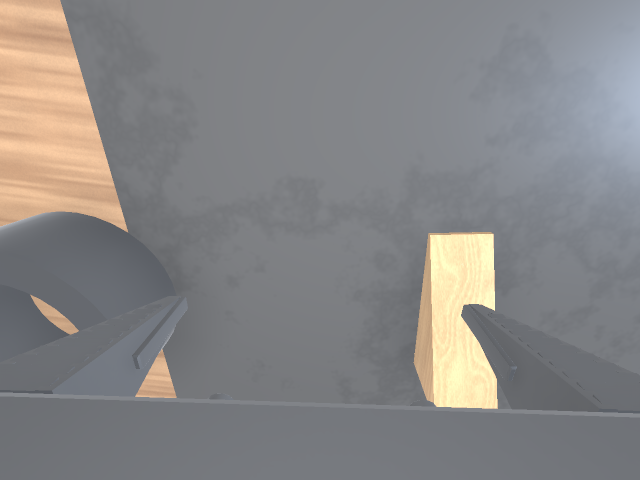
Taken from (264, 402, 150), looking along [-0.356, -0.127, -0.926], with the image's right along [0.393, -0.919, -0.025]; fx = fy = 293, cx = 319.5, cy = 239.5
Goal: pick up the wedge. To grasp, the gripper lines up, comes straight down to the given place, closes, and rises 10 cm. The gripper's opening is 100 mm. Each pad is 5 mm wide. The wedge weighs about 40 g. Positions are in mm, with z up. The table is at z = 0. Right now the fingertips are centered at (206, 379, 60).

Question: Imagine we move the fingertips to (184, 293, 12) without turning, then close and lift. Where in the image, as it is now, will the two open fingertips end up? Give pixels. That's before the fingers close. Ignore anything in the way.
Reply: (359, 332) and (532, 337)

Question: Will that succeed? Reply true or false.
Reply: true
